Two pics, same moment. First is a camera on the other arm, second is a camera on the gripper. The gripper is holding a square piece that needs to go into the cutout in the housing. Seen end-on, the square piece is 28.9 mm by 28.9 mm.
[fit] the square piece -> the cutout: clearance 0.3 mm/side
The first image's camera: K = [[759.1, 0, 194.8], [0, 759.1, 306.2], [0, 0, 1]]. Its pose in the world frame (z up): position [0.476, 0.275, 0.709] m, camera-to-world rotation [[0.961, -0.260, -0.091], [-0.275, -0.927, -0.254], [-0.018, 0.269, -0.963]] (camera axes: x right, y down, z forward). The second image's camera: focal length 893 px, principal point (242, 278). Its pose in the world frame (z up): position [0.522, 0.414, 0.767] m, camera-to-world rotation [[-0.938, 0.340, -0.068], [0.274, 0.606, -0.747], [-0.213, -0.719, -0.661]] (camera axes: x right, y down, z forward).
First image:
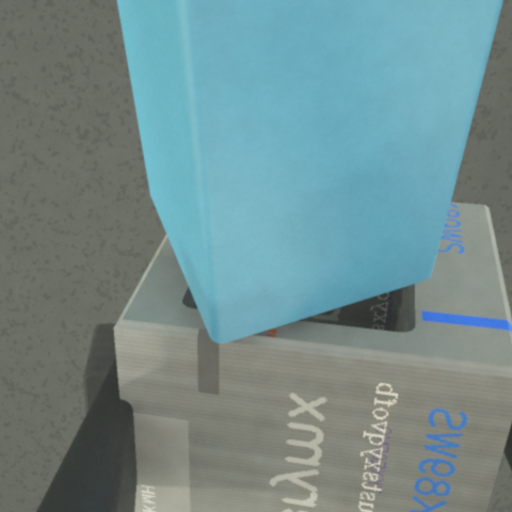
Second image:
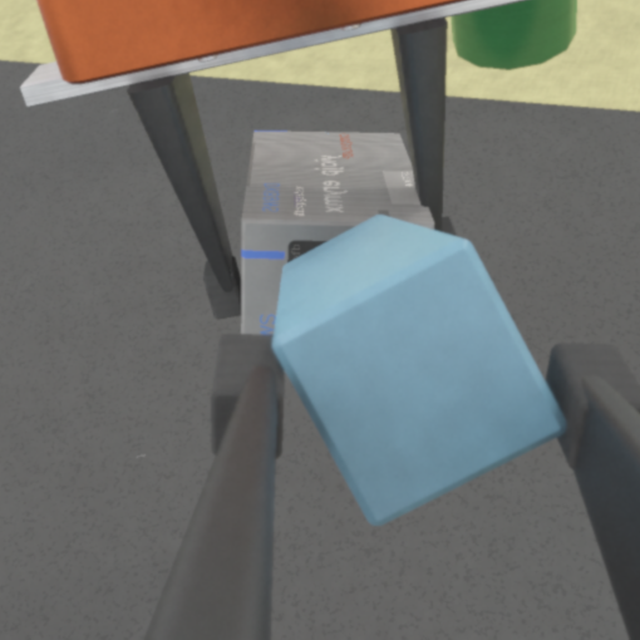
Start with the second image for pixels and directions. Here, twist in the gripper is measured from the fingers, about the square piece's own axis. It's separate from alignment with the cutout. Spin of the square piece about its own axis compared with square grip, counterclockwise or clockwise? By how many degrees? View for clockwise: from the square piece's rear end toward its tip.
30 degrees counterclockwise
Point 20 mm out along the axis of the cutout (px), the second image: (347, 329)
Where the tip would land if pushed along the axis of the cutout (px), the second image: (356, 279)
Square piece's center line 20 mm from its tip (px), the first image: (284, 114)
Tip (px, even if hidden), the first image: (282, 235)
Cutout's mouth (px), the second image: (343, 293)
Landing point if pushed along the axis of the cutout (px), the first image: (280, 275)
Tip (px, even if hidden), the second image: (357, 289)
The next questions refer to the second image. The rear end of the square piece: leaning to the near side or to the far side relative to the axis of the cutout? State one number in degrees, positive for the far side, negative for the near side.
-19
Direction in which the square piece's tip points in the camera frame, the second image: [0.06, -0.10, 0.99]
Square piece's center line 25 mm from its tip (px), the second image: (365, 301)
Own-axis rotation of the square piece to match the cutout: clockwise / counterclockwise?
Clockwise
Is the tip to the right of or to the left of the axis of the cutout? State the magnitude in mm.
3.8 mm right
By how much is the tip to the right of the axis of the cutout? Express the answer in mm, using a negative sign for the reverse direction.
3.8
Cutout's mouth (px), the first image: (306, 262)
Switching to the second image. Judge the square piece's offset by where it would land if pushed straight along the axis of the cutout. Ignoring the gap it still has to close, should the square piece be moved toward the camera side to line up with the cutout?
No
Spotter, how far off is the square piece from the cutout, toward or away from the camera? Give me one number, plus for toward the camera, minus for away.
+3.6 mm
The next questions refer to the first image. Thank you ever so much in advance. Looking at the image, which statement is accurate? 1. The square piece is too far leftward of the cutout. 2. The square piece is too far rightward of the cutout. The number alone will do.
1
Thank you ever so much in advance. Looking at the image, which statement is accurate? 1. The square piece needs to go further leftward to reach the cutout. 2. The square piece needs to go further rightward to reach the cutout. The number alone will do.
2
